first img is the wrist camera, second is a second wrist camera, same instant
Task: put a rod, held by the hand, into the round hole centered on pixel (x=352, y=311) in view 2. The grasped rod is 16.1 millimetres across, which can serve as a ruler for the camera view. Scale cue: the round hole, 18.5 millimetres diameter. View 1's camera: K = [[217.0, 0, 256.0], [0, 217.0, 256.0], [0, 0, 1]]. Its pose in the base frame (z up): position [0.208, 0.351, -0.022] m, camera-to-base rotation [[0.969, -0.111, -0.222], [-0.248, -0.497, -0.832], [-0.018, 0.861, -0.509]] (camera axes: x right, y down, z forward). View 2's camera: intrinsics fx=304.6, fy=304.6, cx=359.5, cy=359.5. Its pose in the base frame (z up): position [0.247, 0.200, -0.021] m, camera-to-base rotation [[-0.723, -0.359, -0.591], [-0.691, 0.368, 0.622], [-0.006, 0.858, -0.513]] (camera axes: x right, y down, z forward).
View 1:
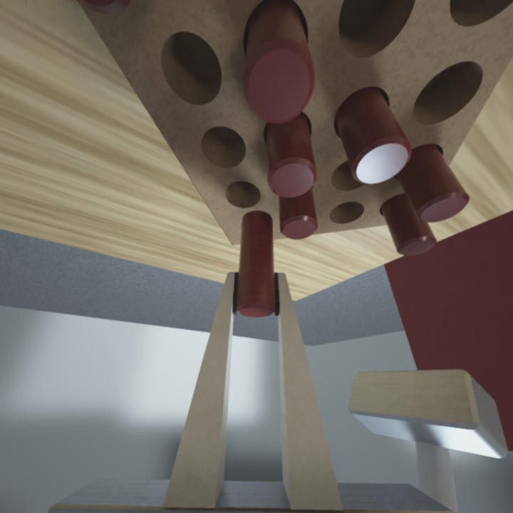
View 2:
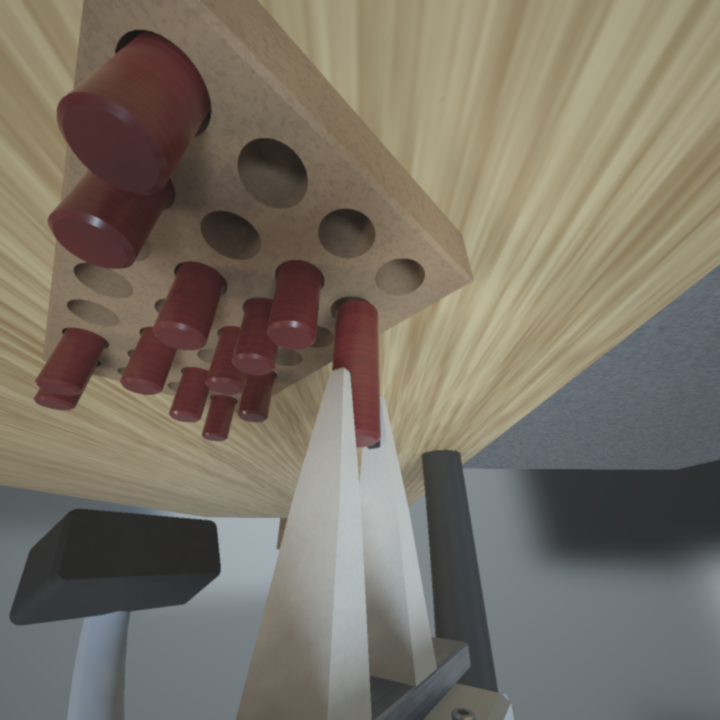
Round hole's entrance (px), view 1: (242, 195)
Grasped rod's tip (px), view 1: (257, 219)
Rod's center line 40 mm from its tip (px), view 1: (256, 290)
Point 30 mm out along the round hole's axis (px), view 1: (239, 243)
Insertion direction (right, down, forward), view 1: [0.02, -0.86, 0.51]
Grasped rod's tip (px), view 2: (357, 312)
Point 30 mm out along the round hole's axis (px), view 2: (350, 373)
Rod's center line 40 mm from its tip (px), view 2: (354, 411)
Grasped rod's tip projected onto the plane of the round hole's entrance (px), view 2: (357, 294)
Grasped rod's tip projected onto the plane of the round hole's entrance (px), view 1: (257, 206)

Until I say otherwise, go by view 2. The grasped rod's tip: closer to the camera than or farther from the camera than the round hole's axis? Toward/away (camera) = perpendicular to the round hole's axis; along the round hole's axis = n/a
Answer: Closer

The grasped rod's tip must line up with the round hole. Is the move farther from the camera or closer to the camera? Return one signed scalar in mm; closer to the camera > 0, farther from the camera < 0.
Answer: -10.6

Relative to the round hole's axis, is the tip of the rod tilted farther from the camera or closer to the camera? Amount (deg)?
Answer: 0 degrees
